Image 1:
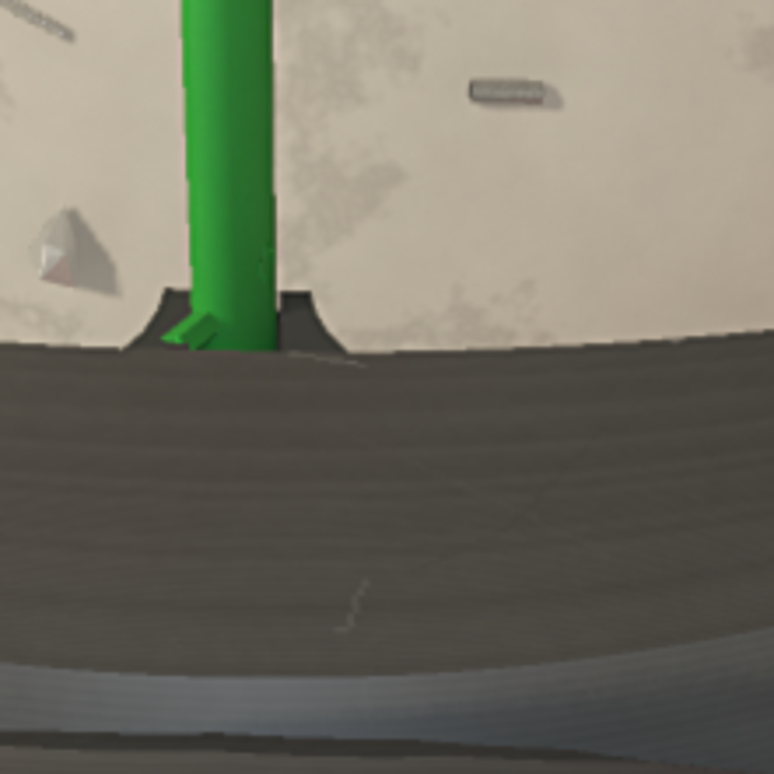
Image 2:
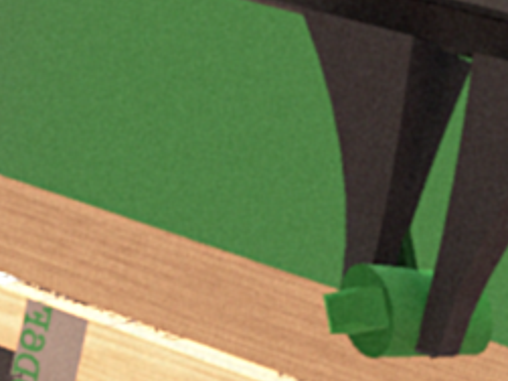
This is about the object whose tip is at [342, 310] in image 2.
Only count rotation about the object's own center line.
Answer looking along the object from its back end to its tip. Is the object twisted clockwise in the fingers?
Yes
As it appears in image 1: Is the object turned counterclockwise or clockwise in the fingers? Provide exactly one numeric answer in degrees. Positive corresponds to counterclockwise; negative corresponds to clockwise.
-27
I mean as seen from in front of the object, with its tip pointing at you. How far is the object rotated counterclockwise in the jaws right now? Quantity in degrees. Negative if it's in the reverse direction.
+27
